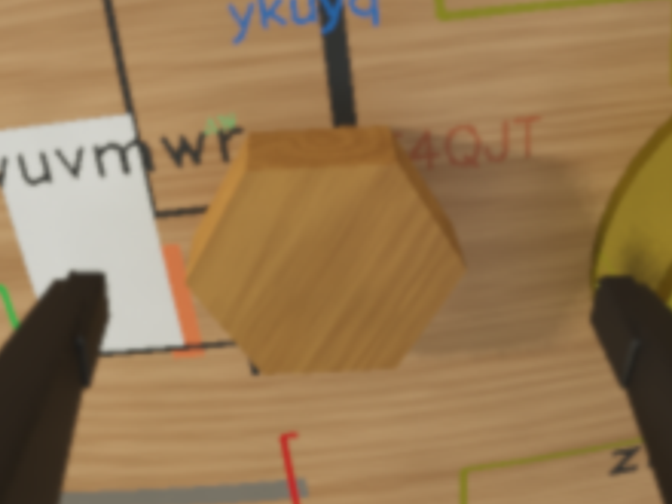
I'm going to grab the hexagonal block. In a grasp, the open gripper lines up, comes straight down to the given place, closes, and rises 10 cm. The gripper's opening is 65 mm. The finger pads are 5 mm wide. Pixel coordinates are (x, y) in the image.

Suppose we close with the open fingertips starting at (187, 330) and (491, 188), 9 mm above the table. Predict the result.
It's held firmly, and lifts cleanly.
